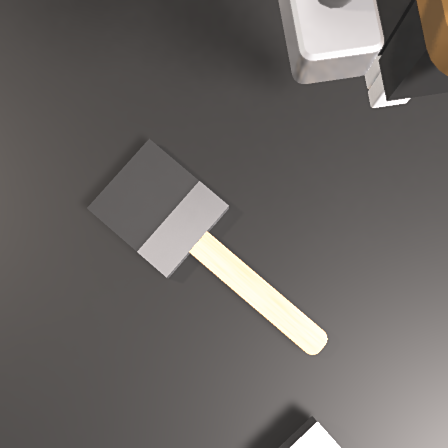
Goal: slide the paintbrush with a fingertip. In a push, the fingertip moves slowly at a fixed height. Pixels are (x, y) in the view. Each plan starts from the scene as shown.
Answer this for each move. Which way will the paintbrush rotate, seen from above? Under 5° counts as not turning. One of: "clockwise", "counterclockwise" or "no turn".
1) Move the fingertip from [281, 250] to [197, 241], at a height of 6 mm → clockwise
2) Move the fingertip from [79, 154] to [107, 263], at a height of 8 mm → counterclockwise
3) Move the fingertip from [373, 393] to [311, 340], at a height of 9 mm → no turn
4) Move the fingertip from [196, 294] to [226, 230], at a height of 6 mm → counterclockwise
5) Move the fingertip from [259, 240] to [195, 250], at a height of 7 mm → clockwise
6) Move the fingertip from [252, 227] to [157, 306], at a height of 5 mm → clockwise
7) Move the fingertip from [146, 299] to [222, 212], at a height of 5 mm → counterclockwise
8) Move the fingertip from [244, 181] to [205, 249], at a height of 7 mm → clockwise
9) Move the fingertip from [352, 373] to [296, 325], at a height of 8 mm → no turn
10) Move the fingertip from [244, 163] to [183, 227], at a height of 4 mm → counterclockwise
